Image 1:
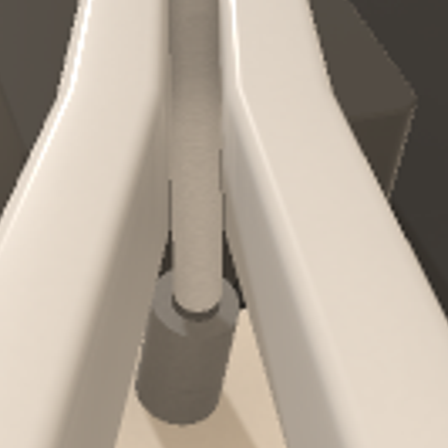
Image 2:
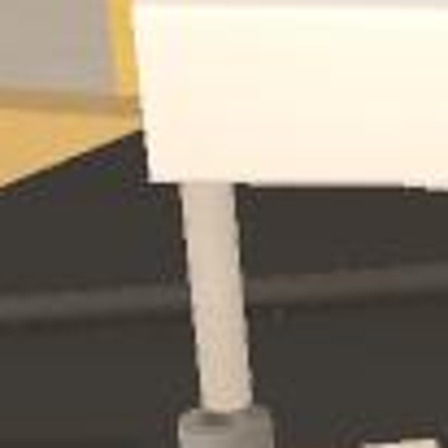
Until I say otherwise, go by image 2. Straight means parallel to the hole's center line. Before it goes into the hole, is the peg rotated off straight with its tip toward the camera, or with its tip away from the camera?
It's rotated with its tip away from the camera.
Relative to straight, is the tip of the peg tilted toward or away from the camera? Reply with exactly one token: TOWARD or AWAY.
AWAY
